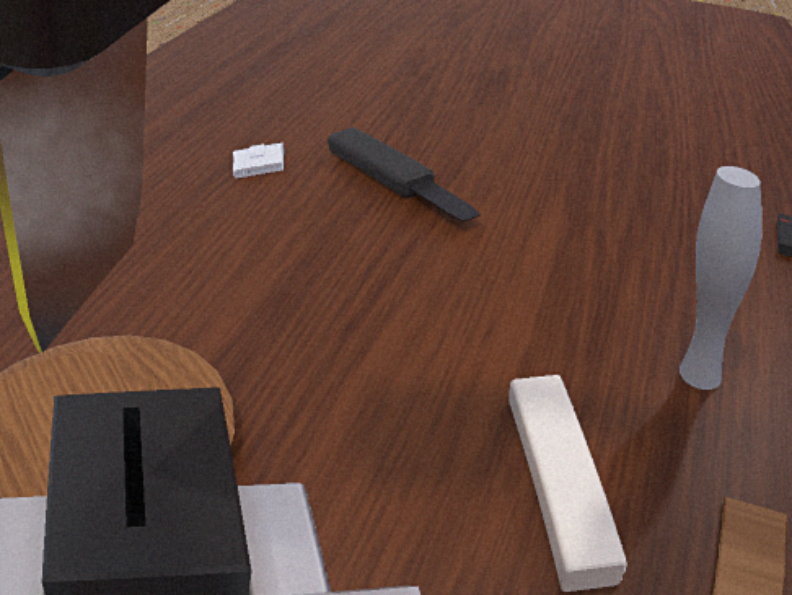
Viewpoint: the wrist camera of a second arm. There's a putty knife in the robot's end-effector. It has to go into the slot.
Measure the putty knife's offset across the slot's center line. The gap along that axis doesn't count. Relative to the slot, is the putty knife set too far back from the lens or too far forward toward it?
Too far back from the lens, 2 mm.
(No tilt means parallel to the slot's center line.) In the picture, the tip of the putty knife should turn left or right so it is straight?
right
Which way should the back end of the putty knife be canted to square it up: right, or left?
It should be canted left.
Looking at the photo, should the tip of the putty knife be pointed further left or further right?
It should be pointed further right.
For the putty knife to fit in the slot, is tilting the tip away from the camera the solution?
No
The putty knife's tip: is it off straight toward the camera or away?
Away, by 19°.
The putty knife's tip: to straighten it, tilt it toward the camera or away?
Toward, by 19°.
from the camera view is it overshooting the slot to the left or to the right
to the left
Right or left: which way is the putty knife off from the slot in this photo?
It's off to the left.
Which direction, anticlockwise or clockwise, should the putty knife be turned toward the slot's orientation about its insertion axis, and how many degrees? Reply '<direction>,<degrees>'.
anticlockwise,33
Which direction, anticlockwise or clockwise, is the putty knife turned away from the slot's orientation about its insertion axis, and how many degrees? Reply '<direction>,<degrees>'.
clockwise,33
